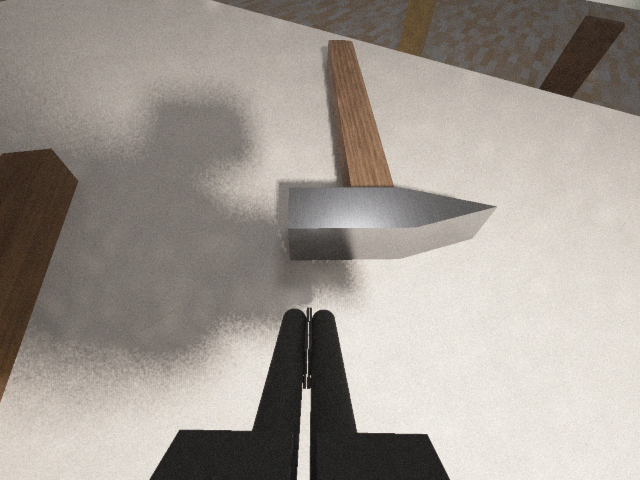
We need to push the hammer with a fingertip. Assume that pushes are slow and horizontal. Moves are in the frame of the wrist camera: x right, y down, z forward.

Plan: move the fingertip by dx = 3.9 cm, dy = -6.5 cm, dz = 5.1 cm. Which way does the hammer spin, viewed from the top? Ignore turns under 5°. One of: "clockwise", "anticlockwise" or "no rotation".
no rotation

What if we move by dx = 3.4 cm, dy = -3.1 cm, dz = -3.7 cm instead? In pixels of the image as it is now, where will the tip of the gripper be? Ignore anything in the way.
[414, 252]

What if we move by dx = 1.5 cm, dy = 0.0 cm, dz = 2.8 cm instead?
[339, 306]

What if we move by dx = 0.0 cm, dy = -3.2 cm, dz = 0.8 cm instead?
[309, 246]

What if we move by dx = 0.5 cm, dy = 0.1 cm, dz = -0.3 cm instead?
[320, 325]

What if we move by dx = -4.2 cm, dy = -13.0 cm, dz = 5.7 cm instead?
[246, 89]
